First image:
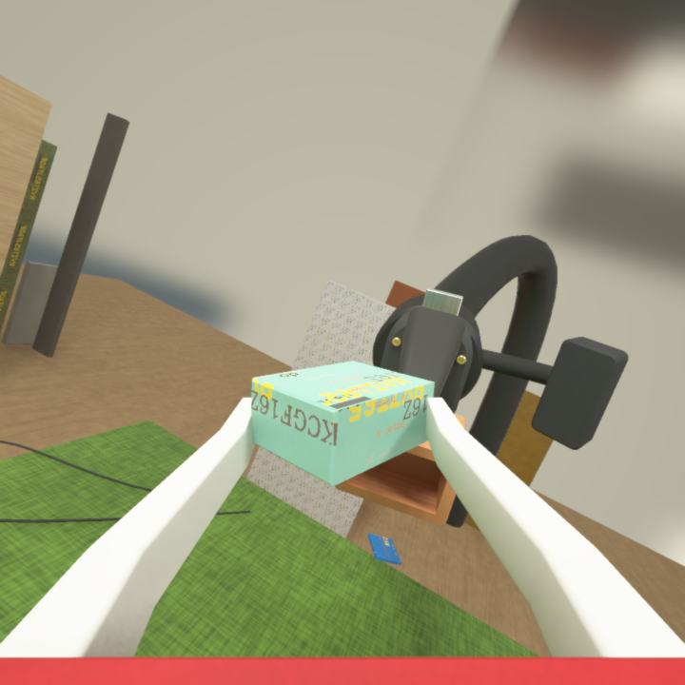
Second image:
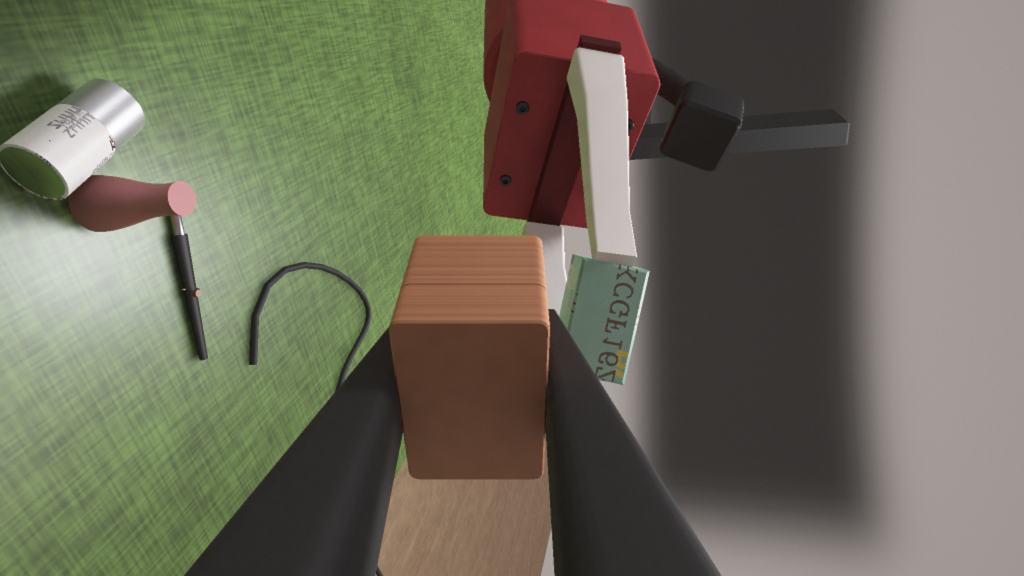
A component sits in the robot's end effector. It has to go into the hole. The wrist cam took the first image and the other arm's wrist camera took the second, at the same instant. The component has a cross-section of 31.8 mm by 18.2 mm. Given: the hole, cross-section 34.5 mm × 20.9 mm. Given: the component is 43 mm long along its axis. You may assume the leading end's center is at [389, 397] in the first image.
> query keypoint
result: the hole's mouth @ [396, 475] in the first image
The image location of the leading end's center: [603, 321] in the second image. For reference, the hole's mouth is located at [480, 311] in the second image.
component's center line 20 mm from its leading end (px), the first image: [348, 409]
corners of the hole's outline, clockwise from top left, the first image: [357, 435], [451, 466], [435, 514], [345, 483]
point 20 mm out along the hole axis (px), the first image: [387, 510]
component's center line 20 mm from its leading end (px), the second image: [595, 312]
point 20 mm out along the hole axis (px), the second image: [483, 270]
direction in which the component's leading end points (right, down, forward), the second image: [-0.04, 0.08, -1.00]
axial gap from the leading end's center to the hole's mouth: 8 mm
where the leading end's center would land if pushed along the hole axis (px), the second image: [607, 340]
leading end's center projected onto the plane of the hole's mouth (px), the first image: [393, 388]
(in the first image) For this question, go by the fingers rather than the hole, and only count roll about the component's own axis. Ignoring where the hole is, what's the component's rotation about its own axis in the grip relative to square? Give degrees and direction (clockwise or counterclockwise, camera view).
6° clockwise
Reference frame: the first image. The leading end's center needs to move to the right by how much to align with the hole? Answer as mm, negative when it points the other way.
10
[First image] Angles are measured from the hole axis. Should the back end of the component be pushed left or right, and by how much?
Right, 28°
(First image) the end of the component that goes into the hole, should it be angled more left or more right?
left
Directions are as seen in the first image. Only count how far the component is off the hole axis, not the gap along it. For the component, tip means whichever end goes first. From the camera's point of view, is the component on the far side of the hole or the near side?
The near side
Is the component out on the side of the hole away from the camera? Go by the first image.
No
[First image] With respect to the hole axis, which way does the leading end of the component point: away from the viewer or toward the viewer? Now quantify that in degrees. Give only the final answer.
1° away
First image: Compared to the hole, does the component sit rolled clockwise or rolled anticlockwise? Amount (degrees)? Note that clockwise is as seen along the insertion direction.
11° anticlockwise
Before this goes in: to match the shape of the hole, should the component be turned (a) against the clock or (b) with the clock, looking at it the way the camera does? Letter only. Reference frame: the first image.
b
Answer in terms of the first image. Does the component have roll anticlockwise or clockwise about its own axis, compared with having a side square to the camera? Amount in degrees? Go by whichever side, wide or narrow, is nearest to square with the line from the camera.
28° clockwise
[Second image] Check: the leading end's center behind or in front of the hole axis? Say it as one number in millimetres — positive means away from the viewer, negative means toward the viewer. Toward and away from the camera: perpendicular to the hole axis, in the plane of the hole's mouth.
12
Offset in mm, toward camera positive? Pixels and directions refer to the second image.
-12 mm
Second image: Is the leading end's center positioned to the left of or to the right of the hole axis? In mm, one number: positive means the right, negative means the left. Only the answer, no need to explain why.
31
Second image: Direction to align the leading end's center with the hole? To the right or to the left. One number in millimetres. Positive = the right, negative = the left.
-31
